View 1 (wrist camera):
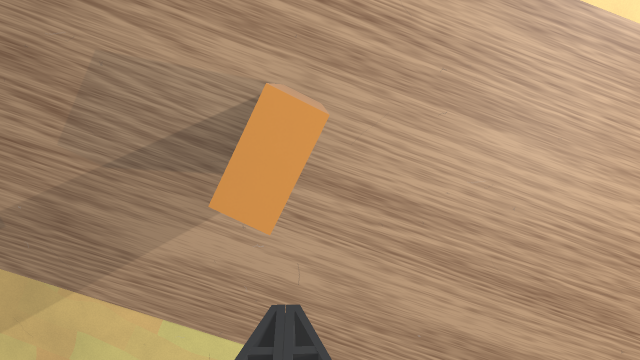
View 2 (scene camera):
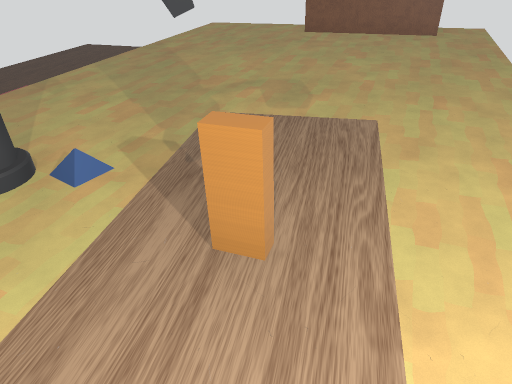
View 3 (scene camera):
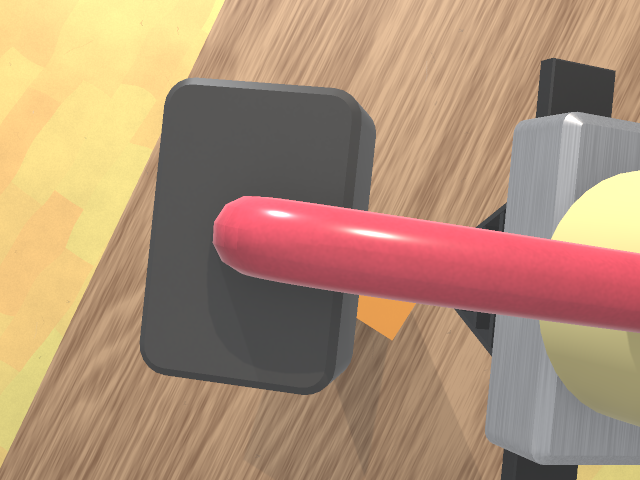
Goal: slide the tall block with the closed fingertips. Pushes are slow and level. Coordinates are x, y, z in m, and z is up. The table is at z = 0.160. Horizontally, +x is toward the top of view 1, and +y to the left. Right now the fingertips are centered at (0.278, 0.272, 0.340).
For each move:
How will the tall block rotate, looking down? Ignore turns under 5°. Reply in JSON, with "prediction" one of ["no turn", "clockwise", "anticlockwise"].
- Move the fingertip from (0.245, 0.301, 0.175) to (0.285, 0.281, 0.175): {"prediction": "anticlockwise"}
